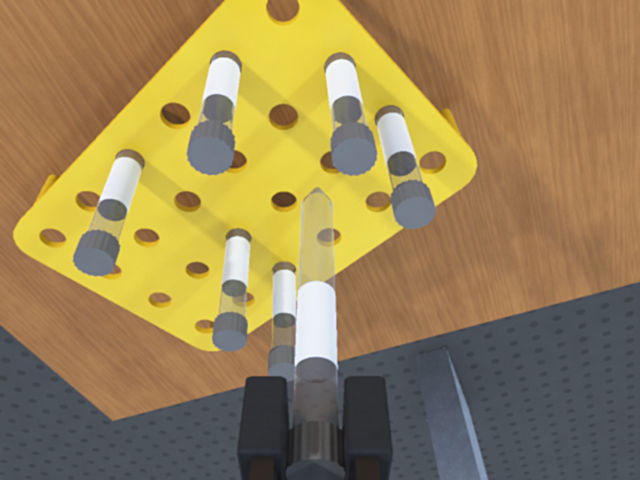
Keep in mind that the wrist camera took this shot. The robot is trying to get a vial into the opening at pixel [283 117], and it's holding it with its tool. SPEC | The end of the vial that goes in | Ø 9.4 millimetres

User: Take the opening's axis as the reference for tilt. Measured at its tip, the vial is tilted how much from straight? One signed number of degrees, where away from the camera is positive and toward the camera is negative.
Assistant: +2°

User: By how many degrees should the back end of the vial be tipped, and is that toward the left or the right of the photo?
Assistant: 3°, toward the right.

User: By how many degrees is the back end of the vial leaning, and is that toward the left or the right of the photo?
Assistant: 3°, toward the left.

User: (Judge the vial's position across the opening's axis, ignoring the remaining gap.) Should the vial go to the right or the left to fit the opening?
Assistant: It should go to the left.

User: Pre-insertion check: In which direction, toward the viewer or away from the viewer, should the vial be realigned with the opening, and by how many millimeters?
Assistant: Toward the viewer, 9.5 mm
